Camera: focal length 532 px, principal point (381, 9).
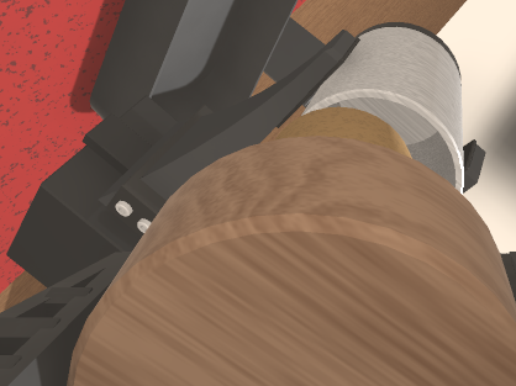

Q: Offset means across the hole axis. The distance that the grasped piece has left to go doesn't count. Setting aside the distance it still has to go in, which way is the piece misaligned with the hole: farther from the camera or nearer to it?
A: Nearer
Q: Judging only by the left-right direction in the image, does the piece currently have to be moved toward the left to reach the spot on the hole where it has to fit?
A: No
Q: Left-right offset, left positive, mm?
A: 5.6 mm
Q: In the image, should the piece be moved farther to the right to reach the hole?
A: Yes
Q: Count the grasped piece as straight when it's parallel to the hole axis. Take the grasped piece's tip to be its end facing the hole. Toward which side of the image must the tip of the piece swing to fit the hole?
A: Right
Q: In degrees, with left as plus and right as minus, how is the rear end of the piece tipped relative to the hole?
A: -7°
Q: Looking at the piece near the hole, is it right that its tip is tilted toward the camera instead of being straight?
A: No
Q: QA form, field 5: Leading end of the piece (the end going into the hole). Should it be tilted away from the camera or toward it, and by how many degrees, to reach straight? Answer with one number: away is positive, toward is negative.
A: -2°
